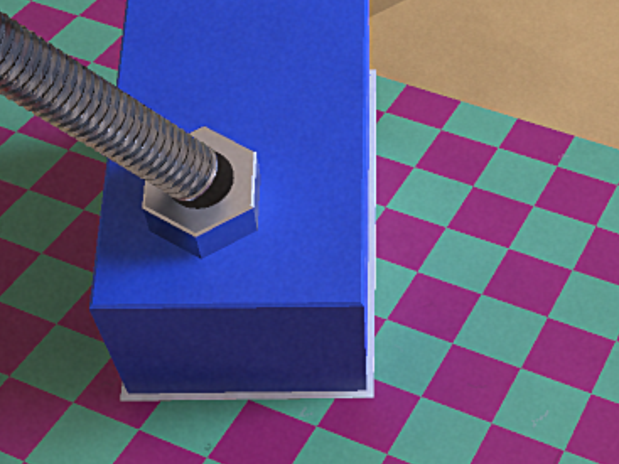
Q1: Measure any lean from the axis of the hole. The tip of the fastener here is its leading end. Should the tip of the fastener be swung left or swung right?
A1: It should be swung left.
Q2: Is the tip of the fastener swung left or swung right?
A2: It's swung right.
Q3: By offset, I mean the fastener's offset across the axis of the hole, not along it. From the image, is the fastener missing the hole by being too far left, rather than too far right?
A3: Yes
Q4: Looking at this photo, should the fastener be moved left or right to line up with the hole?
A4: It should be moved right.
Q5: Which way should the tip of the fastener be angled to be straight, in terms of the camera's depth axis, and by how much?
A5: Away from the camera, 11°
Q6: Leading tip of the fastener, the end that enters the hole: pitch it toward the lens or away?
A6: Away
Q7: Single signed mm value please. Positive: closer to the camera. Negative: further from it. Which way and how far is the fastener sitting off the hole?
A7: 1.4
